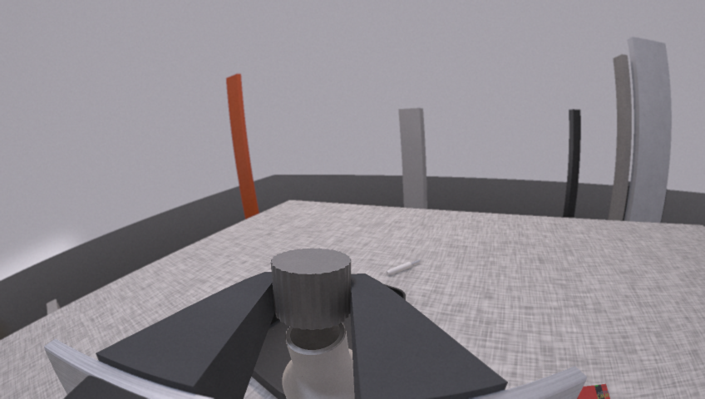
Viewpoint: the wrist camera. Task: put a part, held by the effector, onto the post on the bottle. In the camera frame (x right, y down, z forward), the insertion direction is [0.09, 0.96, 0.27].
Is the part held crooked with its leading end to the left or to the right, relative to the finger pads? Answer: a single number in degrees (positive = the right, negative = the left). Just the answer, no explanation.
0
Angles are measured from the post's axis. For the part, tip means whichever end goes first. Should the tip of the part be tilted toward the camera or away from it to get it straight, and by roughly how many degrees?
Away from the camera, 7°
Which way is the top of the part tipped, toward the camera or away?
away
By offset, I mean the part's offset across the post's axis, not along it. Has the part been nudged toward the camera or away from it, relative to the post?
Away from it
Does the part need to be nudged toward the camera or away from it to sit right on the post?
Toward it
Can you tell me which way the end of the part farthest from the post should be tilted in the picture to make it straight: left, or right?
Left
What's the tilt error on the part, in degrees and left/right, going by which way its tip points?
8° left
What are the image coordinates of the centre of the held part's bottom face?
[312, 309]
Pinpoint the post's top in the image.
[315, 332]
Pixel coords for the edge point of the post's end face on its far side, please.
[311, 315]
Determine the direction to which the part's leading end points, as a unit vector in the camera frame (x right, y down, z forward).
[-0.01, 0.99, 0.11]
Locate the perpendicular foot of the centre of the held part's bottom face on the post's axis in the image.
[312, 318]
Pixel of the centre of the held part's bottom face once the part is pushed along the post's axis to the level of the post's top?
[315, 323]
